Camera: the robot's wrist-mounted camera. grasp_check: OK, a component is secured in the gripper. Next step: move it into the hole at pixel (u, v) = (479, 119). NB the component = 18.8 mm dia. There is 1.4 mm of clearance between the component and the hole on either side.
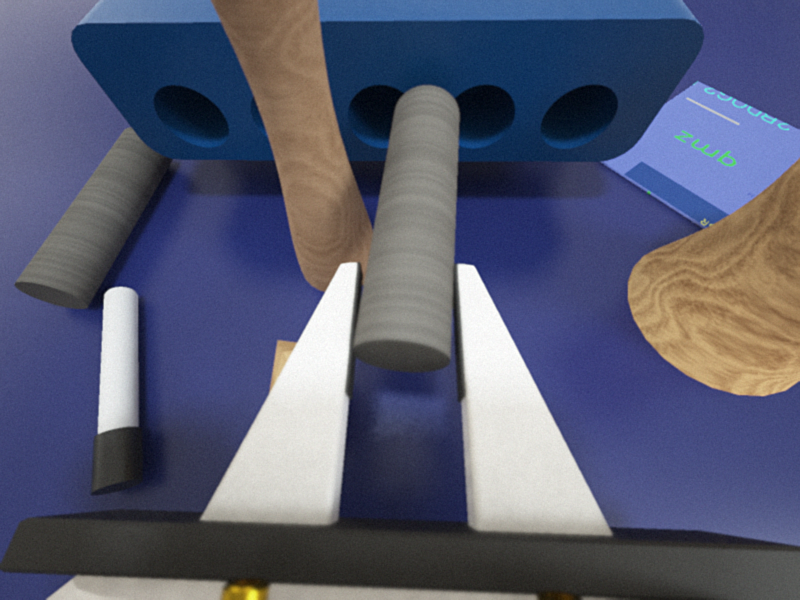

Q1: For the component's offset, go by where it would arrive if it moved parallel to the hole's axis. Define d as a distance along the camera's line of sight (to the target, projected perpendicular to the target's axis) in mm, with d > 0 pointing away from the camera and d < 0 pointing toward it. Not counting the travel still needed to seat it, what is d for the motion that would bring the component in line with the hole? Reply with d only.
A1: 9
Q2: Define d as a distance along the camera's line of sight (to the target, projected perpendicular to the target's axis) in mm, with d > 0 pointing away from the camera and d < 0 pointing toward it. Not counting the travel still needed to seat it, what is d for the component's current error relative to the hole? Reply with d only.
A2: -9
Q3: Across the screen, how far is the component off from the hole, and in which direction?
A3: 15 mm to the left
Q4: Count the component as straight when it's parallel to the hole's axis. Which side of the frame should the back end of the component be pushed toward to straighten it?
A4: Right
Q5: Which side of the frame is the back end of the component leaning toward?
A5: Left
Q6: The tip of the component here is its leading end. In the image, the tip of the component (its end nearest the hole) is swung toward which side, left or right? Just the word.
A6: right
